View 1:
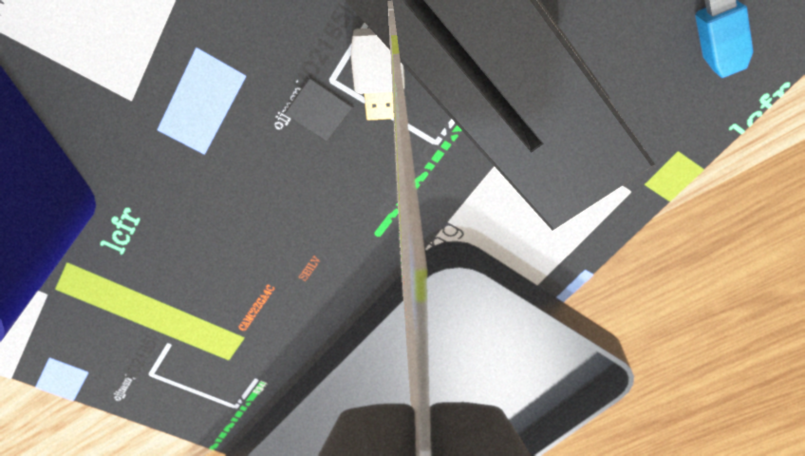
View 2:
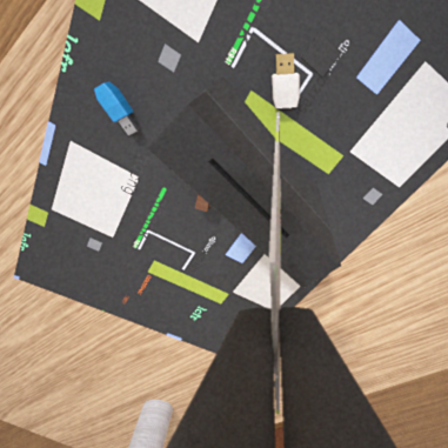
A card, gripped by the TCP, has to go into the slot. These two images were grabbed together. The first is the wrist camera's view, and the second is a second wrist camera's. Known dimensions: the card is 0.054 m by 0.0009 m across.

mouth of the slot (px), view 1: (458, 53)
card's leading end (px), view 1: (396, 134)
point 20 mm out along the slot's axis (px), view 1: (468, 92)
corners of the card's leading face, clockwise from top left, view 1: (388, 8), (392, 8), (403, 236), (399, 236)
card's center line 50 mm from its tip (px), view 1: (408, 275)
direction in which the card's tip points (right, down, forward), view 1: [-0.04, -0.53, 0.85]
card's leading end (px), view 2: (279, 174)
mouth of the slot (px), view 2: (252, 201)
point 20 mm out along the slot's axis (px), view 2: (249, 223)
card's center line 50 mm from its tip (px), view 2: (277, 246)
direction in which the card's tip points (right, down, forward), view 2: [0.04, -0.59, 0.81]
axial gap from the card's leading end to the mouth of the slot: 3.9 mm
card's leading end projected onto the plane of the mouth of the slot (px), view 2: (278, 171)
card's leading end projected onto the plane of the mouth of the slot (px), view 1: (396, 126)

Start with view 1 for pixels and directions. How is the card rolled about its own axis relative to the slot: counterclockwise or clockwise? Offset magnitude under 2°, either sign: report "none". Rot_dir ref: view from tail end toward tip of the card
clockwise

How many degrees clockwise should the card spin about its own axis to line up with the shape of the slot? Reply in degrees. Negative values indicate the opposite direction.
-39

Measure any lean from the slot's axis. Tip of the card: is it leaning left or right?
Left.

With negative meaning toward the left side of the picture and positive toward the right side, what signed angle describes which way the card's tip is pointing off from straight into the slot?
-2°

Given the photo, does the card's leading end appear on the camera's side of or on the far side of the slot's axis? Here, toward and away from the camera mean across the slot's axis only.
far side

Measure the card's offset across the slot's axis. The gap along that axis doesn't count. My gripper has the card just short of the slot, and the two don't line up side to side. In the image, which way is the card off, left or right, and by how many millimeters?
Left, 14.5 mm

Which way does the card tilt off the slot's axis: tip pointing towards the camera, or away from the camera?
away
